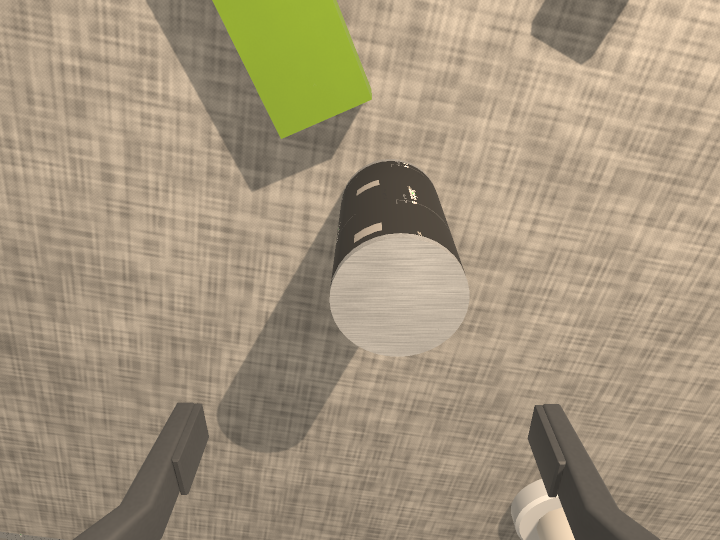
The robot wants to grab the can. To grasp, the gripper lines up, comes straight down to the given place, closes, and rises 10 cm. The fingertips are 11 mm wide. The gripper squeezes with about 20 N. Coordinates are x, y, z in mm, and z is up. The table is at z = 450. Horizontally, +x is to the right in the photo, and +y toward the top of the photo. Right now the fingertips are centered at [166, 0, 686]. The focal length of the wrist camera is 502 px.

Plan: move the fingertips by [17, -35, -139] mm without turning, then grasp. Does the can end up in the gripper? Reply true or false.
true

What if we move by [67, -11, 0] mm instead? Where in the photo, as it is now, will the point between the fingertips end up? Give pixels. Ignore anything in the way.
[638, 456]

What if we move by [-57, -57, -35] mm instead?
[206, 464]

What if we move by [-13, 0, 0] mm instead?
[312, 419]

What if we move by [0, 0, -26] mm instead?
[367, 351]
